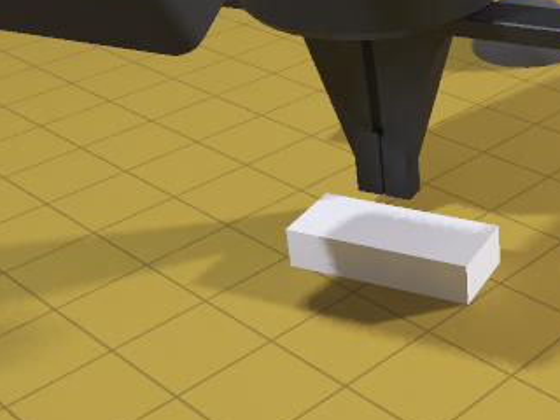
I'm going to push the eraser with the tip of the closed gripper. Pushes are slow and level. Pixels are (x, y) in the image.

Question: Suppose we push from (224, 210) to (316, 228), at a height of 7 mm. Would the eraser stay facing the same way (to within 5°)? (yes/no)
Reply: yes
